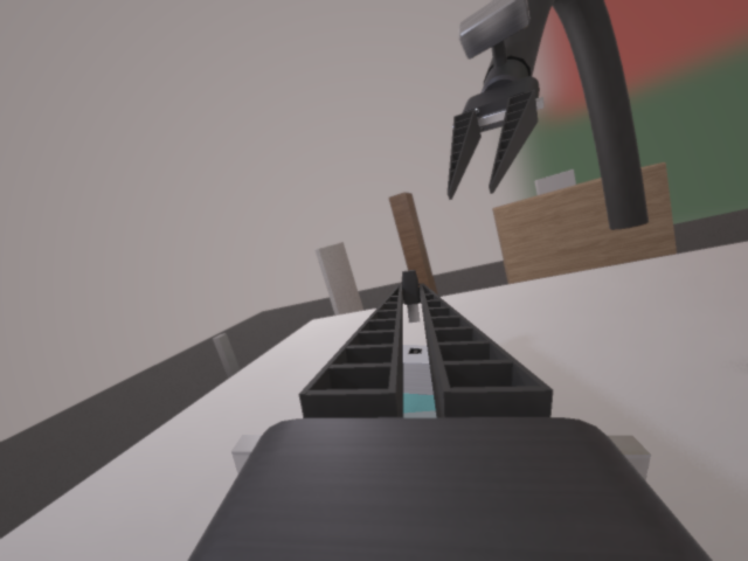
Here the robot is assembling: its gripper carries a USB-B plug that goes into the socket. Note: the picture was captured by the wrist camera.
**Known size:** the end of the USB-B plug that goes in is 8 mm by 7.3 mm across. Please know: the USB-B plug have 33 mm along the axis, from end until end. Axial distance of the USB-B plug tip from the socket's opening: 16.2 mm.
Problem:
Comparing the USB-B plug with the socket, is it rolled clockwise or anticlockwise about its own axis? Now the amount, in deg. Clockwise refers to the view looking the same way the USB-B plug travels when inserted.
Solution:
Hard to tell from this view: somewhere between 2 degrees clockwise and 41 degrees anticlockwise. A closer look or another angle would help.
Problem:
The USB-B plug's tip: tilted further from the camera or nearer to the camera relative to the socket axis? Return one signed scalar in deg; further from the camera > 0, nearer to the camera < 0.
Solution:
-7
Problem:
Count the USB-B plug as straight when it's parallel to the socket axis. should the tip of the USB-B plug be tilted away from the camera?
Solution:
yes
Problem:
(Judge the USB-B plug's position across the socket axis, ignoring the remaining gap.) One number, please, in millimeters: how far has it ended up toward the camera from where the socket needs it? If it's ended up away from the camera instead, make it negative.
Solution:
-9.2 mm
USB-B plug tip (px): (414, 321)
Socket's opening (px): (415, 351)
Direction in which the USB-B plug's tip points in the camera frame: [0.12, 0.99, 0.08]
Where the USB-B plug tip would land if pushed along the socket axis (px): (416, 344)
